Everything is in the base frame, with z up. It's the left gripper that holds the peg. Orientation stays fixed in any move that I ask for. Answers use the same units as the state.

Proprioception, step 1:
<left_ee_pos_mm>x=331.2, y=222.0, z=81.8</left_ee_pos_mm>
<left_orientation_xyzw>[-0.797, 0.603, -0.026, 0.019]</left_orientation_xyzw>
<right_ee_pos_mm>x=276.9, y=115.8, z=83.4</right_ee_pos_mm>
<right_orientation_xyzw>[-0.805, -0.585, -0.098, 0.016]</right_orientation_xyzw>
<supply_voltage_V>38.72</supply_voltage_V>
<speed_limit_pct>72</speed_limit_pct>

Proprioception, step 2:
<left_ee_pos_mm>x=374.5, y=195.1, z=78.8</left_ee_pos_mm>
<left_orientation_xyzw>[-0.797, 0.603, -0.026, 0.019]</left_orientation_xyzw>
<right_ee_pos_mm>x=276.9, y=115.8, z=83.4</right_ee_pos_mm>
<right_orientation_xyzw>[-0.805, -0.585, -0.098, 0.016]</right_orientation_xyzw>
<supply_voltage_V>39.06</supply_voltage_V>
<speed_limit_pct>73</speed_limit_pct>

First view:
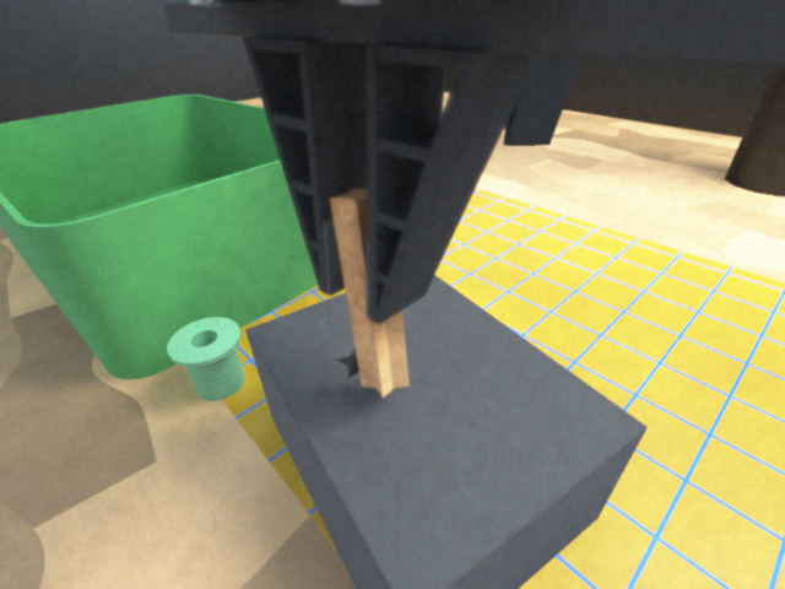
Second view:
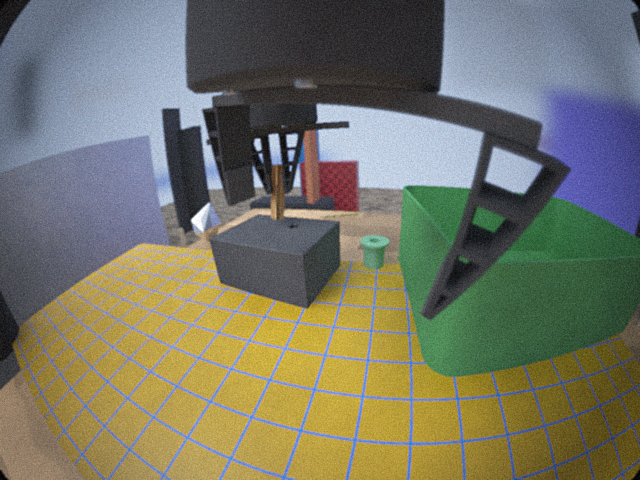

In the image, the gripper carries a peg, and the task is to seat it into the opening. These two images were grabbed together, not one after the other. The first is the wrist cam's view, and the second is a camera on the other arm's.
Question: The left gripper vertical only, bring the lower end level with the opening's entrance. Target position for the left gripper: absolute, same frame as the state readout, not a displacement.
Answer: x=374.5, y=195.1, z=72.6
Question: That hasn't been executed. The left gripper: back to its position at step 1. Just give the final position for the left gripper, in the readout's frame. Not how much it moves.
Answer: x=331.2, y=222.0, z=81.8
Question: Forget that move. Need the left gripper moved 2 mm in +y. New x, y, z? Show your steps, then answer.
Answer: Now at x=374.5, y=195.1, z=78.8
Move by x=0.0, y=2.0, z=0.0
x: 374.5 + 0.0 = 374.5
y: 195.1 + 2.0 = 197.1
z: 78.8 + 0.0 = 78.8
Final answer: x=374.5, y=197.1, z=78.8
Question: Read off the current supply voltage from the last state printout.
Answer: 39.06 V
